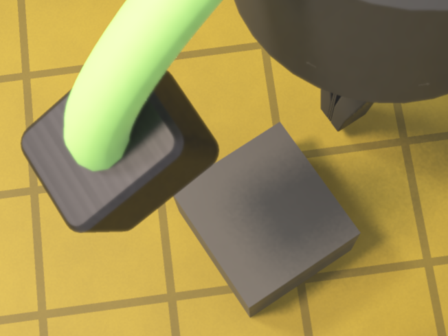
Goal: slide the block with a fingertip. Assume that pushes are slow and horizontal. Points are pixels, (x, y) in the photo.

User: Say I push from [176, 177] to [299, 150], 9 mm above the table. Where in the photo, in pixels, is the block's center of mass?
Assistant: [264, 221]

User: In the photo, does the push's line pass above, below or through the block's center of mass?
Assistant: Above it

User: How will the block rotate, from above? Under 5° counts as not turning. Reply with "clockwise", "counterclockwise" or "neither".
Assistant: clockwise
